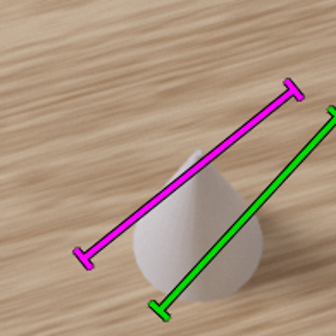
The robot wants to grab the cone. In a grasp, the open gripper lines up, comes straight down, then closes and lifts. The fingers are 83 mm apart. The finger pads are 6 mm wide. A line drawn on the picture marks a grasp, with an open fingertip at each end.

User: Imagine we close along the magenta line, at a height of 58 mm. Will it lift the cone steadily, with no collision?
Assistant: Yes.
